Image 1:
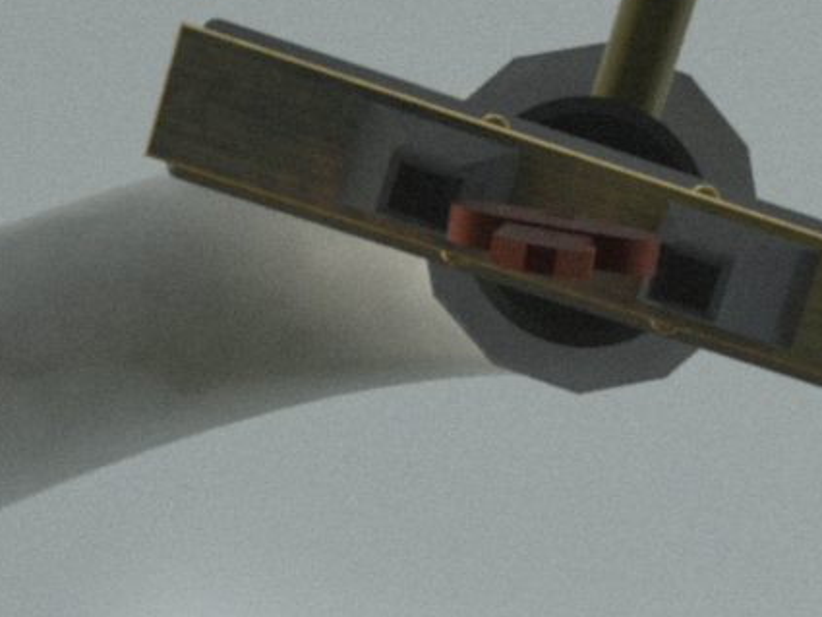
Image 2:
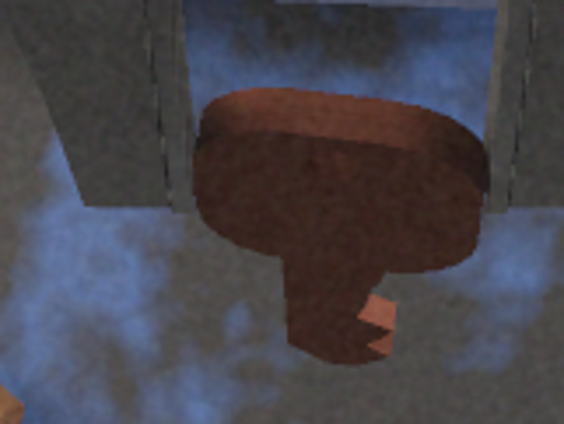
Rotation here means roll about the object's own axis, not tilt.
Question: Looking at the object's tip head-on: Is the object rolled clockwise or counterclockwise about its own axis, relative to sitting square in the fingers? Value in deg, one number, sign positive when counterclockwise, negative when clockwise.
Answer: 8
